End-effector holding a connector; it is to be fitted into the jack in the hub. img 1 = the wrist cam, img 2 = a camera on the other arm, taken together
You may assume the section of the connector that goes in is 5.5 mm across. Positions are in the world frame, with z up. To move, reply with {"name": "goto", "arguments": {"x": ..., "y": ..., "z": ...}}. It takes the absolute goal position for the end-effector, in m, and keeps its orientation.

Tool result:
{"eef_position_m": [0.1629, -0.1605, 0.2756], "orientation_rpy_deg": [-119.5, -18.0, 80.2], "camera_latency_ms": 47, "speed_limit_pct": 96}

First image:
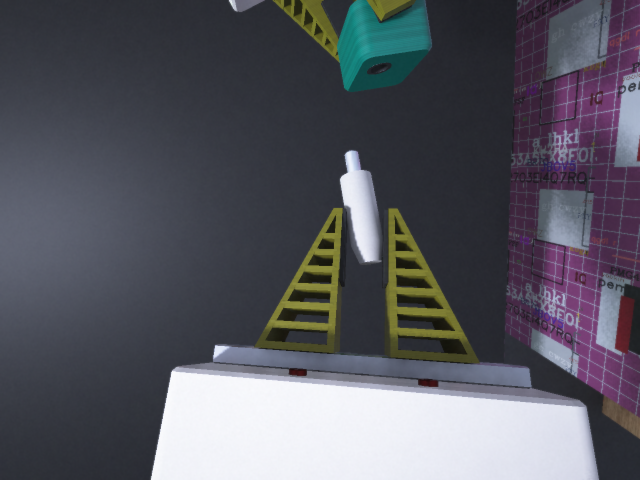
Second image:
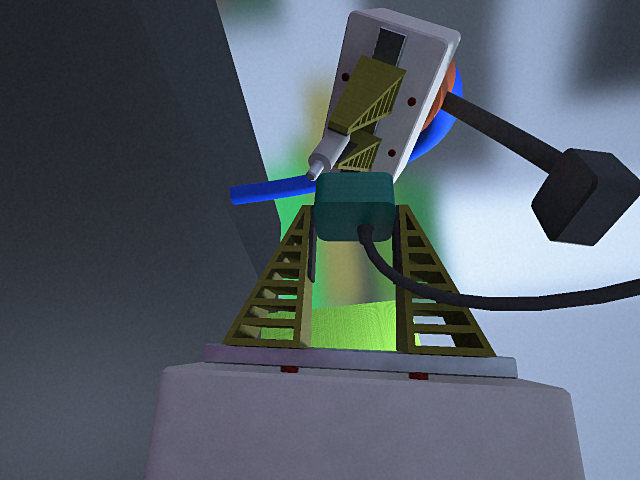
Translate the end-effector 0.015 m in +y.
{"name": "goto", "arguments": {"x": 0.1629, "y": -0.1455, "z": 0.2756}}
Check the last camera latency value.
47 ms
